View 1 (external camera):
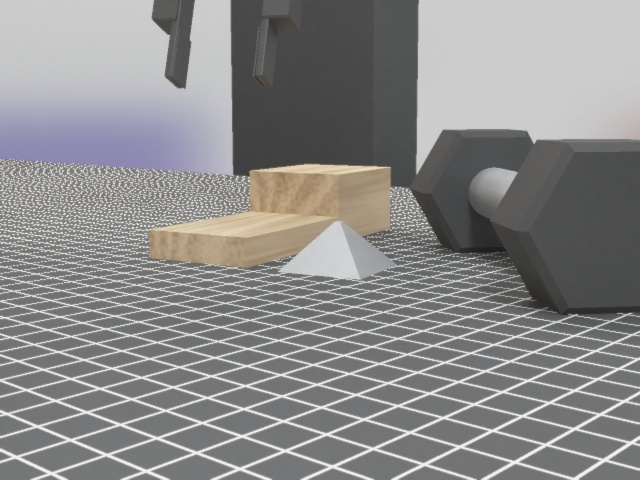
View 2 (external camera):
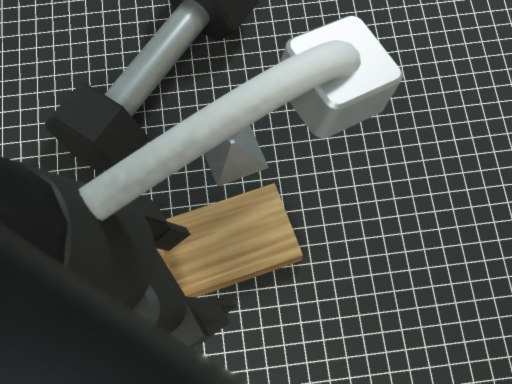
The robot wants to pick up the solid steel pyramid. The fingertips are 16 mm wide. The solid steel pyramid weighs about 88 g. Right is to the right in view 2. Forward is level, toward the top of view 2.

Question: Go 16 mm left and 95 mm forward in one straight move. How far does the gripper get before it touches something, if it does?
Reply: All the way
